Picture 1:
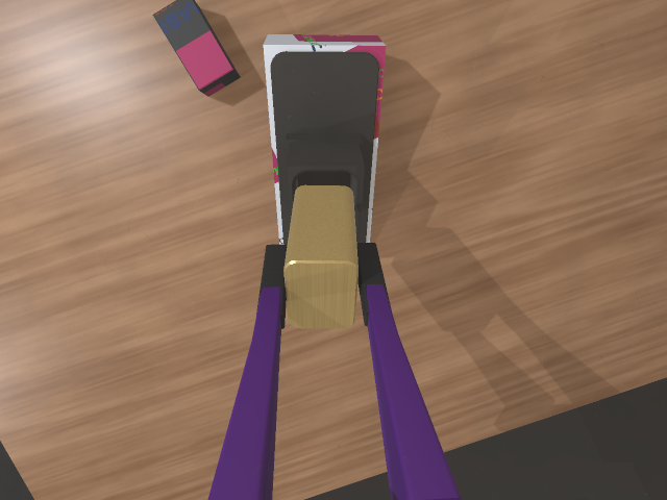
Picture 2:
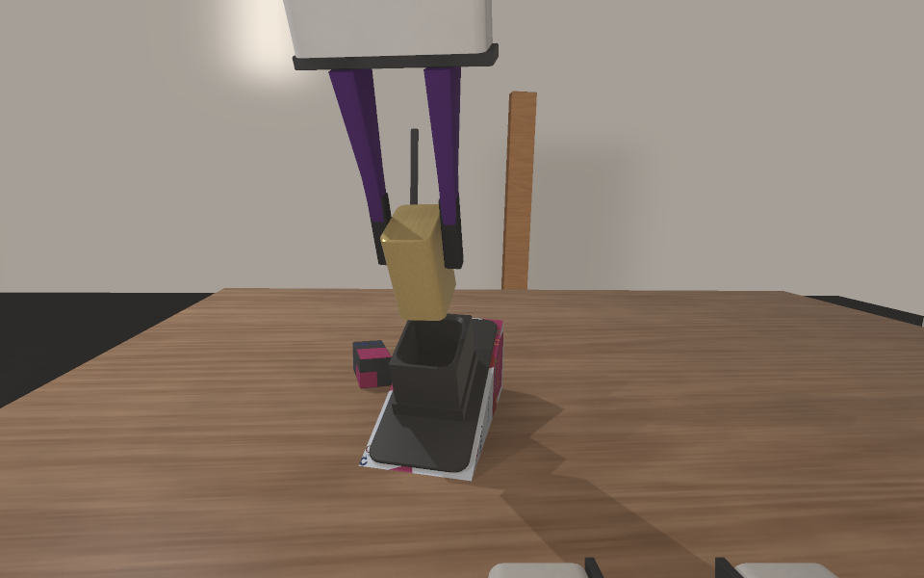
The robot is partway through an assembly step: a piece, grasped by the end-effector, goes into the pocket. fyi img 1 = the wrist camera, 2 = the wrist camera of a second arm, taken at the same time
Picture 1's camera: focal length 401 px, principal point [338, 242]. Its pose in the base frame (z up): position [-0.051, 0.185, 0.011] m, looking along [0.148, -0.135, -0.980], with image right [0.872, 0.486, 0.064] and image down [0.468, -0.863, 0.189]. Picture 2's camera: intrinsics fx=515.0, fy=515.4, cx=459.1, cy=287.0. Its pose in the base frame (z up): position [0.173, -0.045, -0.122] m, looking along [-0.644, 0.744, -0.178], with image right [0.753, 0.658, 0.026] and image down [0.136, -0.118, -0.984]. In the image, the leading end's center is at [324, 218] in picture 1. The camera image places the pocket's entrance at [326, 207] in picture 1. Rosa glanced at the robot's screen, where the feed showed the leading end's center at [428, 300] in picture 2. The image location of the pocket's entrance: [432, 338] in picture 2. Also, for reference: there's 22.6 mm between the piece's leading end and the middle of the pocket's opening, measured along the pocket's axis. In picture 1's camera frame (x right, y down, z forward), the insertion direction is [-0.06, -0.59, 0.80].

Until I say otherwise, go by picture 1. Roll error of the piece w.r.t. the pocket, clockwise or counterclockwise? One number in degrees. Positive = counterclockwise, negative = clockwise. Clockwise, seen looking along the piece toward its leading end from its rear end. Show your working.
Across its leading end, its midline runs from [297, 217] to [350, 218]
Matched to the pocket, that would run from [297, 217] to [350, 218]
So it's rolled about 0°
=> 0

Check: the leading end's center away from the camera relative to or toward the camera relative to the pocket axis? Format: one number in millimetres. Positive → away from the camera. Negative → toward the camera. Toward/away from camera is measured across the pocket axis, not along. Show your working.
Picture 1: leading end at [324, 218], pocket at [326, 207]
Picture 2: leading end at [428, 300], pocket at [432, 338]
Let g be the gap along the axis, d the offset away from picture 1's camera, and s the offset to the right in picture 1
s ≈ -1.3 mm
In picture 1 it looks 4.8 mm out along the axis: 0.52 g + 0.85 d = 4.8
In picture 2 it looks 22.5 mm out along the axis: 0.76 g - 0.63 d - 0.17 s = 22.5
Solving: g = 22.6 mm, d = -8.2 mm
=> -8.2

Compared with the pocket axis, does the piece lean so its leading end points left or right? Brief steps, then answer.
Leading end at [324, 218]
50 mm back along its center line: [321, 292]
If it were straight, that would be at [328, 288]
The difference has a component of 7.3 px left
At about 2.58 px/mm, that's 7.3 / 2.58 = 2.8 mm
Its rear end leans asin(2.8 / 50) = 3° that way, so its leading end points right
=> right

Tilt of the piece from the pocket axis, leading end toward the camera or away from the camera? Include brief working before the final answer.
If it were straight, the piece would be seen about 33° from end-on
It's seen about 35° from end-on
Its rear end leans 35 - 33 = 2° away from the camera, so its leading end points toward the camera
=> toward
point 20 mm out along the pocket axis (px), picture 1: [327, 228]
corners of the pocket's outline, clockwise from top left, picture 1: [295, 173], [356, 172], [353, 238], [298, 239]
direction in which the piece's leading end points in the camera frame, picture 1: [-0.01, -0.63, 0.78]
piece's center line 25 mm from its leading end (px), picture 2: [421, 265]
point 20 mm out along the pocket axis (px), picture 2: [429, 312]
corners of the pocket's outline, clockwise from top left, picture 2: [415, 315], [464, 318], [450, 365], [396, 360]
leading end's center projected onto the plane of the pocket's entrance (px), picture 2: [432, 329]
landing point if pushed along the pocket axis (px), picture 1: [322, 195]
